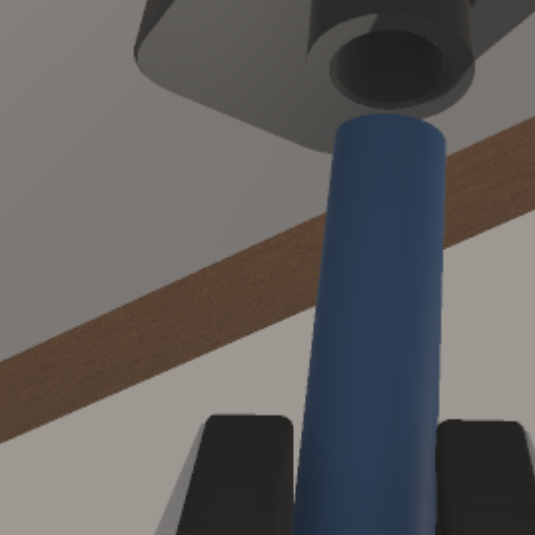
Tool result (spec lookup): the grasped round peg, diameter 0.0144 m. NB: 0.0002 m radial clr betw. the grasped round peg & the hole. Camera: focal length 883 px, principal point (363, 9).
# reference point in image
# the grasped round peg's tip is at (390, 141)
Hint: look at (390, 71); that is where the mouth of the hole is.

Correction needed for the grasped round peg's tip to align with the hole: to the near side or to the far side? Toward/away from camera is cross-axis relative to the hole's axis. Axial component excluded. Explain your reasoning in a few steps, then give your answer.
Tip at (390, 141), hole at (390, 71)
Gap along the axis ≈ 7.7 mm
Pushed straight in, it lands at (390, 94)
Its miss has a component of 22.9 px to the far side
Scale that way ≈ 4.8 px/mm
Offset = 22.9 / 4.8 = 4.8 mm
Answer: near side

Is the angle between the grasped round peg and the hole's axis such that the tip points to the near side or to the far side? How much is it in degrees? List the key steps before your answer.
If it were straight, the grasped round peg would be seen about 54° from end-on
It's seen about 62° from end-on
Its rear end leans 62 - 54 = 8° to the far side, so its tip points to the near side
Answer: 8 degrees to the near side

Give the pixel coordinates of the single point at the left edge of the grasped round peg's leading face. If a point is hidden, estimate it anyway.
(334, 137)

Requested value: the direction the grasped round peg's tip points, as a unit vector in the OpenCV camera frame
[0.08, -0.81, 0.59]

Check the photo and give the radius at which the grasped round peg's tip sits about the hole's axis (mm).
4.8
